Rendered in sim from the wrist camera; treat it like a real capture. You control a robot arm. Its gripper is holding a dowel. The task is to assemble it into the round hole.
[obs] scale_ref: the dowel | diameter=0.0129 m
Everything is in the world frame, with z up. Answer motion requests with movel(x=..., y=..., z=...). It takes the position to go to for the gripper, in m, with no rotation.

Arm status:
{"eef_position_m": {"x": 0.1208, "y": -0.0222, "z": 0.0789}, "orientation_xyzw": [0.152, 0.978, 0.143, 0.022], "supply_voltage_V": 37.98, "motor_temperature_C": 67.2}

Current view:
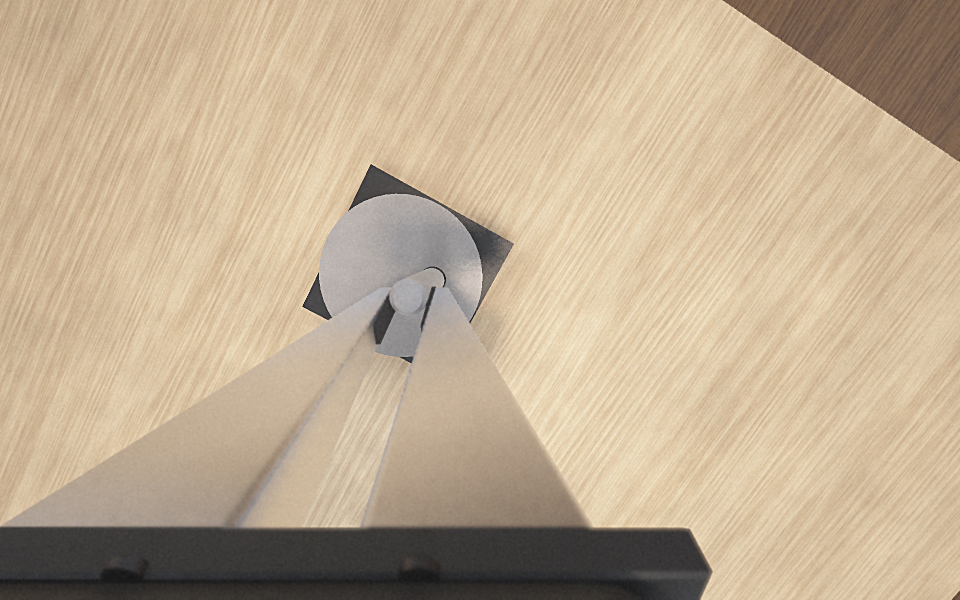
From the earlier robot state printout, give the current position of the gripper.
{"x": 0.1208, "y": -0.0222, "z": 0.0789}
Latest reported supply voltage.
37.98 V
